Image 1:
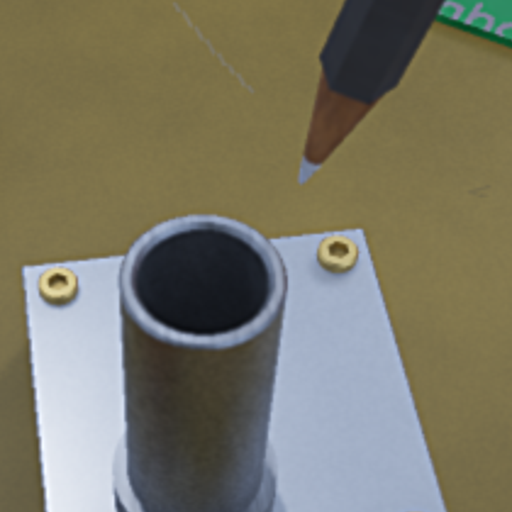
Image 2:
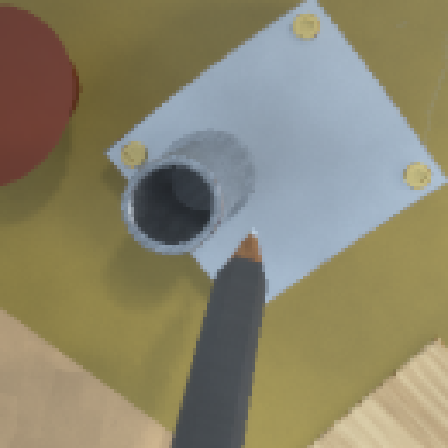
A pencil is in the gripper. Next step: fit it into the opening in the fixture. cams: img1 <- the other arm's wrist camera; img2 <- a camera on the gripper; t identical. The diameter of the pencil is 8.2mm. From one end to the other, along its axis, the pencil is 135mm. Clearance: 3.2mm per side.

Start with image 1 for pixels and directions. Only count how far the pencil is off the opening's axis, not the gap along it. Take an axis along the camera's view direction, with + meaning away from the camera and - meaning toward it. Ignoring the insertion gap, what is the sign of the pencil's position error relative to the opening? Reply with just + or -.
+

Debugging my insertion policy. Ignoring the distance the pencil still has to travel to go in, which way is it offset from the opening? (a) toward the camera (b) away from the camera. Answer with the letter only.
b

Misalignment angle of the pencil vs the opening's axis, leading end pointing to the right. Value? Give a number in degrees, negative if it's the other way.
-12

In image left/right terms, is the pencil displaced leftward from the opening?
No

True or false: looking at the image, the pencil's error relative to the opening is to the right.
True

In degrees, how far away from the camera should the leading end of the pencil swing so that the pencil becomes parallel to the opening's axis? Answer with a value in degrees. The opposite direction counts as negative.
-6

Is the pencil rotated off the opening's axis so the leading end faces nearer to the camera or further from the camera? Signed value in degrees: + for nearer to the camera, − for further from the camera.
-6

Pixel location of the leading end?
[301, 180]

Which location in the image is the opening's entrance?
[202, 277]

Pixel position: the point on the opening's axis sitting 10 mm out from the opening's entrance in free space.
[205, 218]

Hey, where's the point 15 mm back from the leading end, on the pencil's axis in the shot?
[344, 97]

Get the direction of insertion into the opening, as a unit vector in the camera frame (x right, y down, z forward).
[0.06, 0.57, 0.82]

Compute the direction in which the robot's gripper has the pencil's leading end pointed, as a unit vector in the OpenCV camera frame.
[-0.13, 0.45, 0.88]

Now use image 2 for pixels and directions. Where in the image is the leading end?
[253, 230]

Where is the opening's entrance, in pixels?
[171, 206]

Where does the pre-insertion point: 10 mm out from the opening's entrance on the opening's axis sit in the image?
[160, 214]

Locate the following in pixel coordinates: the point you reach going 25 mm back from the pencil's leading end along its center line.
[238, 295]

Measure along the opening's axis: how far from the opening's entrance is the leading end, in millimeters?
3.4 mm

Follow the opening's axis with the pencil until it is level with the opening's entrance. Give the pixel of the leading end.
[255, 227]

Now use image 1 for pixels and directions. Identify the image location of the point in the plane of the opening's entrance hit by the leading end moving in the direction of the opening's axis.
[298, 201]
